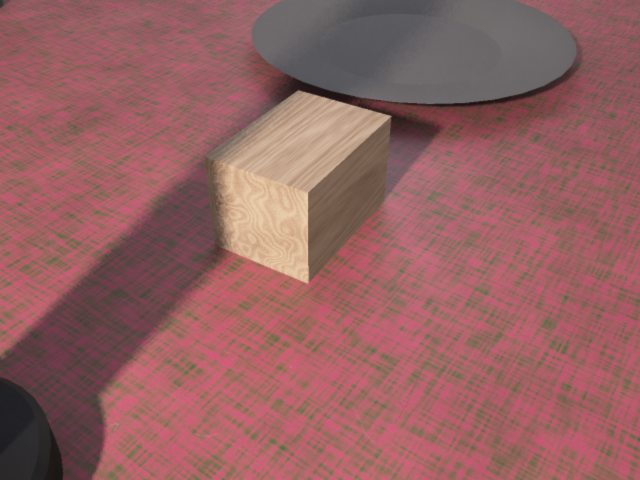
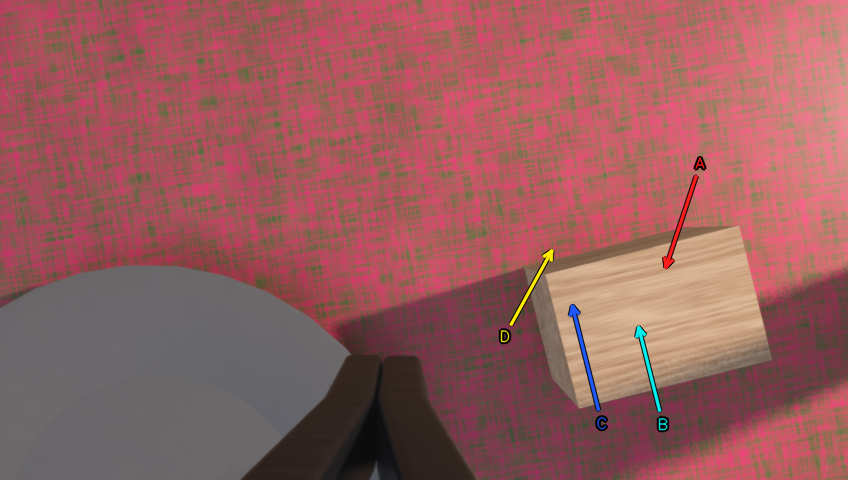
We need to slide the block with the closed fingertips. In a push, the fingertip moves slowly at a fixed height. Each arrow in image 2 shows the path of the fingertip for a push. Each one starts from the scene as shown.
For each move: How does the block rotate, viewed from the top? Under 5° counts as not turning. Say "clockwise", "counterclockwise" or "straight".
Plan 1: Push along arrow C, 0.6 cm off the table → clockwise
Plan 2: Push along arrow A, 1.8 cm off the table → clockwise
